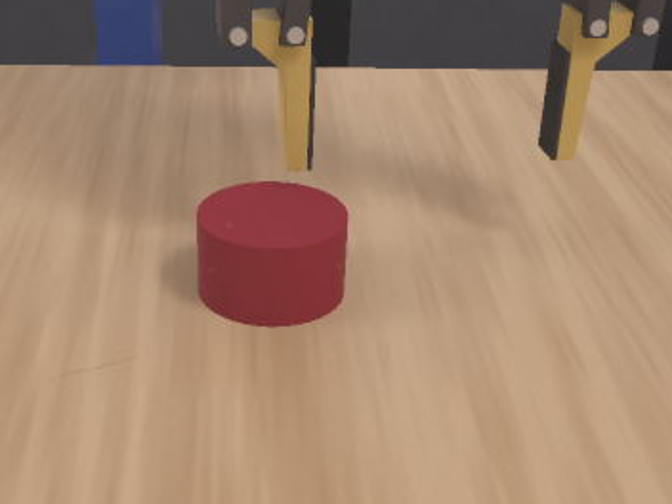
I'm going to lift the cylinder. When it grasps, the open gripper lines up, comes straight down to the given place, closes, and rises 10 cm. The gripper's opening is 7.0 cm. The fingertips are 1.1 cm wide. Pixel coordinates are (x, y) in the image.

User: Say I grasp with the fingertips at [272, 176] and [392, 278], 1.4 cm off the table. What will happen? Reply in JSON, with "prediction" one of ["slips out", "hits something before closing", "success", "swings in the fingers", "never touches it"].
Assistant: {"prediction": "slips out"}
